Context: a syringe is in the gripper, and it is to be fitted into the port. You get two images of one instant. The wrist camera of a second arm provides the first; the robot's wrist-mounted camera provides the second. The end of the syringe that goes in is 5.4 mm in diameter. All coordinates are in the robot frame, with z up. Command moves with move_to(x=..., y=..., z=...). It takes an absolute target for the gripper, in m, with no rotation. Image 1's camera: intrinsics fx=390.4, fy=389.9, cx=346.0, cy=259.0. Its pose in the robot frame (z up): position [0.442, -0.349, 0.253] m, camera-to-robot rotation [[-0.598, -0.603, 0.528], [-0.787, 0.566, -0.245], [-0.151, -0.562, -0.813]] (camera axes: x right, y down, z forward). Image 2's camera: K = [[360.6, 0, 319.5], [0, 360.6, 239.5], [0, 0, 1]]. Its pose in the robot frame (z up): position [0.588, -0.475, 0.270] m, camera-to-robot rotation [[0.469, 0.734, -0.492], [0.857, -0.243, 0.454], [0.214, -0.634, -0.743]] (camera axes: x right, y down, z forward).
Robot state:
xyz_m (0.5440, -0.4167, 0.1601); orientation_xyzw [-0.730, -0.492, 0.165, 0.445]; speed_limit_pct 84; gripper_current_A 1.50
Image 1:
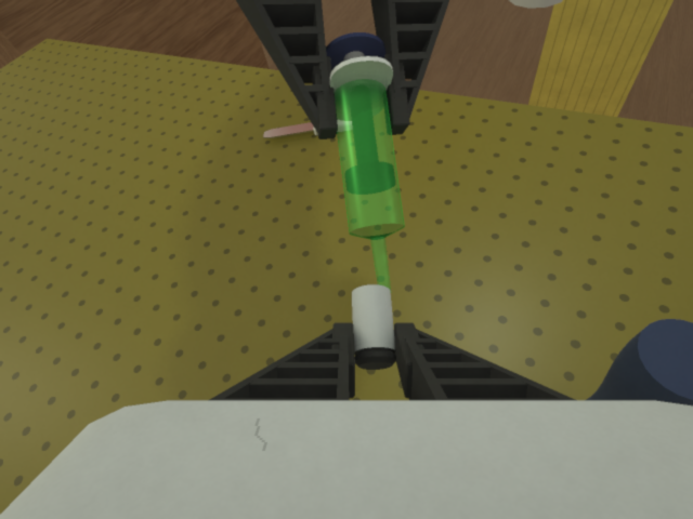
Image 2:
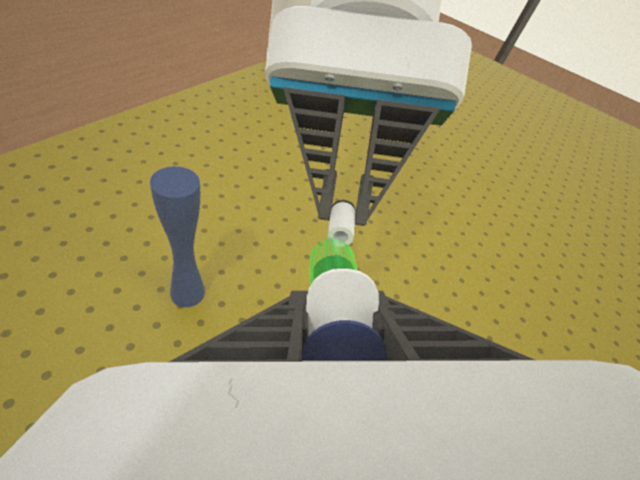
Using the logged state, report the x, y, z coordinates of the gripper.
(0.5440, -0.4167, 0.1601)

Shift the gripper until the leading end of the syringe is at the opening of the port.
move_to(x=0.5457, y=-0.4121, z=0.1638)
